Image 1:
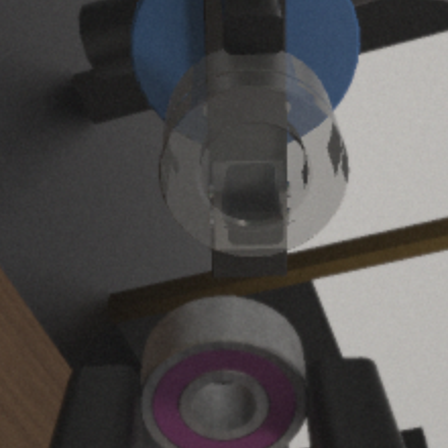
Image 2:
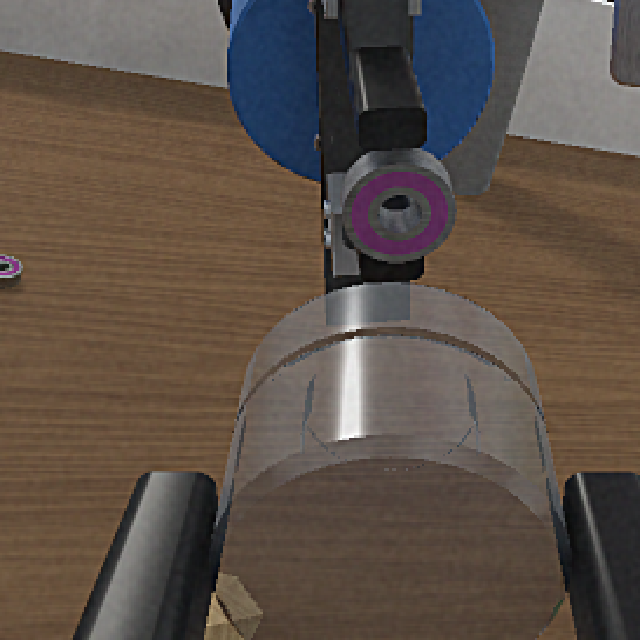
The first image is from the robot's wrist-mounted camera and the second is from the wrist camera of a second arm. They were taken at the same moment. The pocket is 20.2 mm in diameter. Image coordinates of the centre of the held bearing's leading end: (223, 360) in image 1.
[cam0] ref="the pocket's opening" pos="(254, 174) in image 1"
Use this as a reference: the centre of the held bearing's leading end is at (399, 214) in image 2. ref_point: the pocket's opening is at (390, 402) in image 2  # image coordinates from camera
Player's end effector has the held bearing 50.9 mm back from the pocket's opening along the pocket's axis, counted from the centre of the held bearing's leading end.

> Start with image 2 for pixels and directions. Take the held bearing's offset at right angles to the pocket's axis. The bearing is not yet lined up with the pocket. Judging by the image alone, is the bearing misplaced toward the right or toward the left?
Toward the right

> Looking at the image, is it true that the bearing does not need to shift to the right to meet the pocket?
Yes

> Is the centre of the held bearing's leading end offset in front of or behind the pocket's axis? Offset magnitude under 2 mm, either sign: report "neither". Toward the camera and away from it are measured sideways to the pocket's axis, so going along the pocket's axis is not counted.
Behind

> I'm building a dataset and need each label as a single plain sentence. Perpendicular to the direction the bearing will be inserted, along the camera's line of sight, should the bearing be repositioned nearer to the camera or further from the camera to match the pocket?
It should be repositioned nearer to the camera.

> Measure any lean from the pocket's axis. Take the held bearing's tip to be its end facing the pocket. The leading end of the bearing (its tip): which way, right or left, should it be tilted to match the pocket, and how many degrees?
Left, 4°

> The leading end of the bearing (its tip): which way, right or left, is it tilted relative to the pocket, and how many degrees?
Right, 4°

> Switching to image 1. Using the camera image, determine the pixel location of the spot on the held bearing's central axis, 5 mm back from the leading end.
(223, 393)

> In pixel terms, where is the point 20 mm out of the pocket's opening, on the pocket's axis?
(259, 234)

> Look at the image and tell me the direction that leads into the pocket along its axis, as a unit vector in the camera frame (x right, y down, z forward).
[-0.01, -0.29, 0.96]

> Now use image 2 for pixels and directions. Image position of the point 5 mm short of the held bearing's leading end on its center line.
(397, 198)

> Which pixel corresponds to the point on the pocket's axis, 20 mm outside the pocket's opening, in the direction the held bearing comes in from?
(390, 297)

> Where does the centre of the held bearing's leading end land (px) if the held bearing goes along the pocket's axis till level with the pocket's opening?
(403, 441)

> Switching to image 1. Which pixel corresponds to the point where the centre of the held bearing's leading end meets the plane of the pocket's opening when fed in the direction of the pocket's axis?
(220, 167)

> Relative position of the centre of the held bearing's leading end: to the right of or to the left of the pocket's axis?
Left

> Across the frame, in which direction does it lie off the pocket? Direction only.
left
